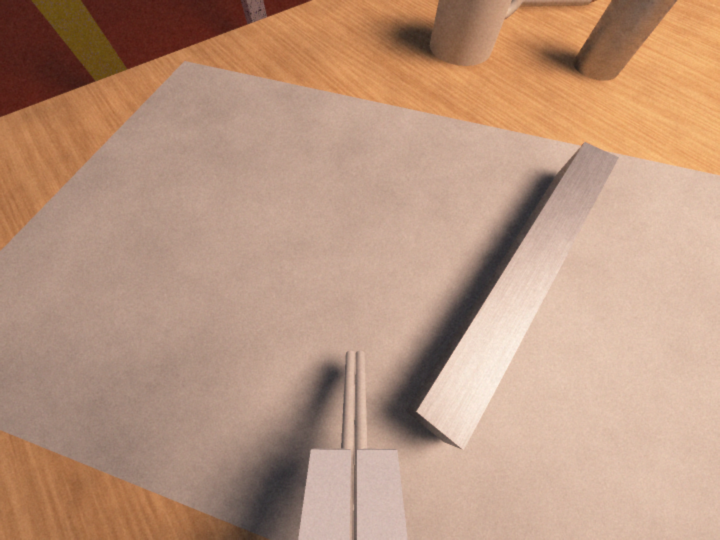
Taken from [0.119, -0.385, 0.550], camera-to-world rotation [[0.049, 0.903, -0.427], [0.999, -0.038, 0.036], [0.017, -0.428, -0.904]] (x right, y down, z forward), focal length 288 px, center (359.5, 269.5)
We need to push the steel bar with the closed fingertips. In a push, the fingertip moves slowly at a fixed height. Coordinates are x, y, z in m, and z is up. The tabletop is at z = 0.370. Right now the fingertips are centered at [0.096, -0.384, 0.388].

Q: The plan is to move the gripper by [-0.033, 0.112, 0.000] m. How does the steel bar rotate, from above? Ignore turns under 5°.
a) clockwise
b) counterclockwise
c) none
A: b
